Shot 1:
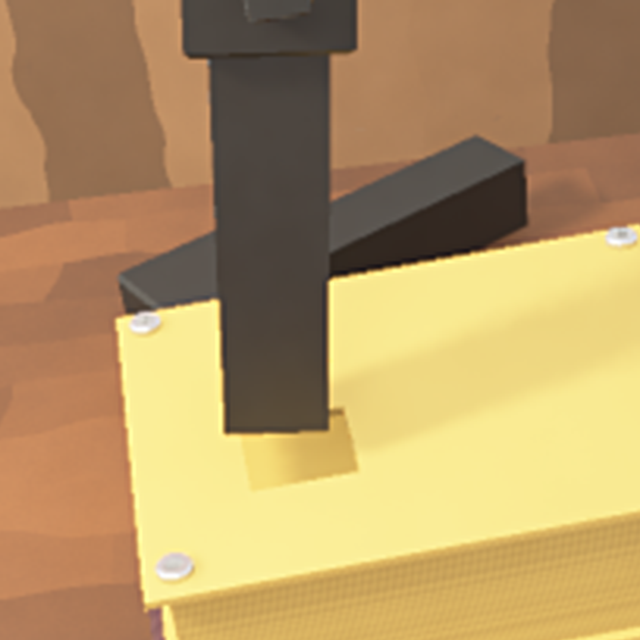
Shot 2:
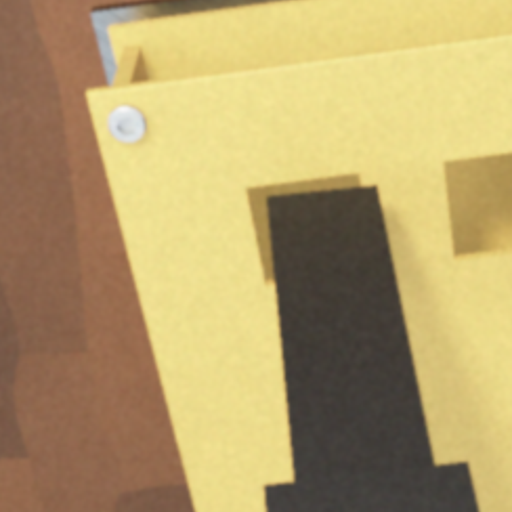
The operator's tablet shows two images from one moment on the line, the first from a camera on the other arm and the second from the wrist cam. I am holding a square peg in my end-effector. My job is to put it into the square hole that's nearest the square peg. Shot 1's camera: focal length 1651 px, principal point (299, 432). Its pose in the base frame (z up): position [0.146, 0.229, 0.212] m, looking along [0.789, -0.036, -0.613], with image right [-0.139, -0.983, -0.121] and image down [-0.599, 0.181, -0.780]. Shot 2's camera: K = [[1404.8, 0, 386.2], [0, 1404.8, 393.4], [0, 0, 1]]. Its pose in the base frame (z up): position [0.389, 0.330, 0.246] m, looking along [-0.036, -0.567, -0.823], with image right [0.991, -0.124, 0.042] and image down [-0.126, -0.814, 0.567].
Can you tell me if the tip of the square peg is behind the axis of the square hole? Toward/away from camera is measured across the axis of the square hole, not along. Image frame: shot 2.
No
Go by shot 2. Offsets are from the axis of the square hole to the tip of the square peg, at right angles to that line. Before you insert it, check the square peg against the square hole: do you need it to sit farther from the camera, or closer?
Farther
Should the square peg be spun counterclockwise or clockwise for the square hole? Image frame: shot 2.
Counterclockwise
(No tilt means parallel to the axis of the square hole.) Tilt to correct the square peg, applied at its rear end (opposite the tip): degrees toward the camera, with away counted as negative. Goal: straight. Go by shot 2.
6°
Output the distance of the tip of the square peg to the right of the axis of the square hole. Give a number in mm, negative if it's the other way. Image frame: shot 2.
+2
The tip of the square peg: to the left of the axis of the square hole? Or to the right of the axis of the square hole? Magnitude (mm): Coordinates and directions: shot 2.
2 mm right
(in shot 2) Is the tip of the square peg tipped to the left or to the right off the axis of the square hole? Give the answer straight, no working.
Left
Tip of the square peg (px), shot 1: (274, 407)
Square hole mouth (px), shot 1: (298, 448)
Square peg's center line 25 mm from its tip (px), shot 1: (271, 279)
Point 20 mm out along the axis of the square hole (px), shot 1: (283, 355)
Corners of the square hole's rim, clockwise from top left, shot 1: (238, 425), (343, 406), (361, 471), (250, 492)
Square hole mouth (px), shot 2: (311, 230)
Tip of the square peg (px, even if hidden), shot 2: (325, 234)
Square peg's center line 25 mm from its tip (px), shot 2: (339, 329)
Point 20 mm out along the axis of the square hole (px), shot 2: (311, 290)
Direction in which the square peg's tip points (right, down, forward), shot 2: [-0.12, -0.65, 0.75]
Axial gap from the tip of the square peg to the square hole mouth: 8 mm
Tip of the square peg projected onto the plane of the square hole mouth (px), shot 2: (325, 213)
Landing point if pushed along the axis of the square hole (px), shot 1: (279, 441)
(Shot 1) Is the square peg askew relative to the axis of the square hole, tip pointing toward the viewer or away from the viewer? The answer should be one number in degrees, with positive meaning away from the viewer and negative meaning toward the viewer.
-4
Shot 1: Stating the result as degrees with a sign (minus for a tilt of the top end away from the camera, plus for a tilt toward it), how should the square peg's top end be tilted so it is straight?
+4°
